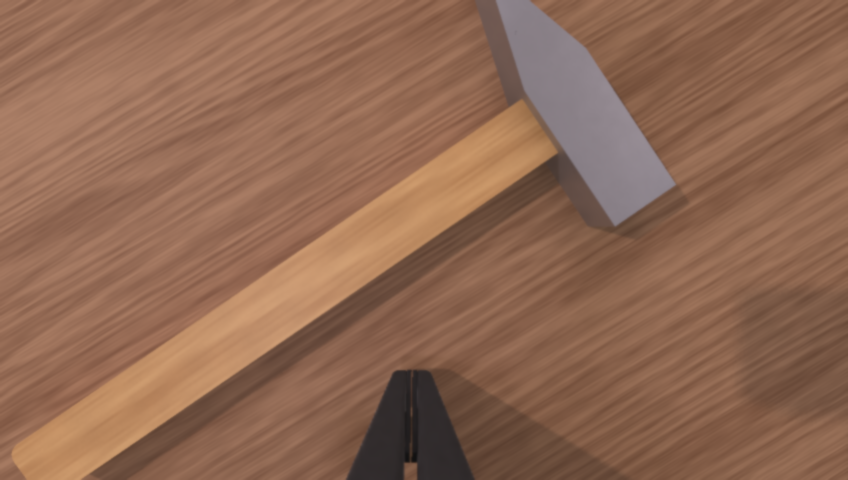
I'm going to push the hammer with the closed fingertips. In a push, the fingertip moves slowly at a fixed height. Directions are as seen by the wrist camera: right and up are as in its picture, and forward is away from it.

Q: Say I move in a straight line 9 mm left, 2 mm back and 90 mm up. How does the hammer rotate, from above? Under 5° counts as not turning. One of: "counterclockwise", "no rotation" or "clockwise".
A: clockwise

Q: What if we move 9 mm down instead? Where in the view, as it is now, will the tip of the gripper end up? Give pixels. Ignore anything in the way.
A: (411, 401)
